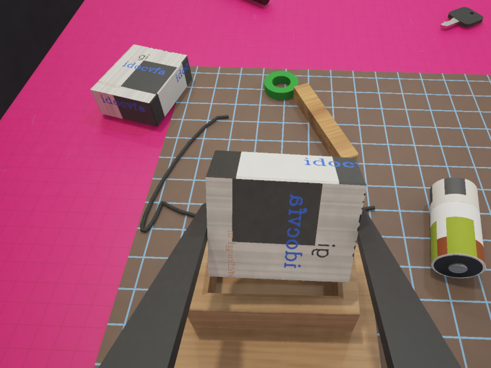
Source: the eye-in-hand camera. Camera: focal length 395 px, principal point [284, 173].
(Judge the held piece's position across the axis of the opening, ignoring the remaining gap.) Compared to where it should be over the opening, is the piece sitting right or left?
right

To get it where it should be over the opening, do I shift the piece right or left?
left

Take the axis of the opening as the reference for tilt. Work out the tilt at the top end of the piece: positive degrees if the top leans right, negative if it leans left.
+4°

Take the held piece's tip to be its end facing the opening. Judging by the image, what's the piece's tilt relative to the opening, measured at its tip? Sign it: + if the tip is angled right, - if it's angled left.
-4°

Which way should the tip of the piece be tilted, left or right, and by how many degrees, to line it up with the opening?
Right, 4 degrees

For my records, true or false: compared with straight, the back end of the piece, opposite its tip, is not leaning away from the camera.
False

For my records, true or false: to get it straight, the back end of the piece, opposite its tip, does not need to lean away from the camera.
True

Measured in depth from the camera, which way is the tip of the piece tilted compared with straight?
Toward the camera

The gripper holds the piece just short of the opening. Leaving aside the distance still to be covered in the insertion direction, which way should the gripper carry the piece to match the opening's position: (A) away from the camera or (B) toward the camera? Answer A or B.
A
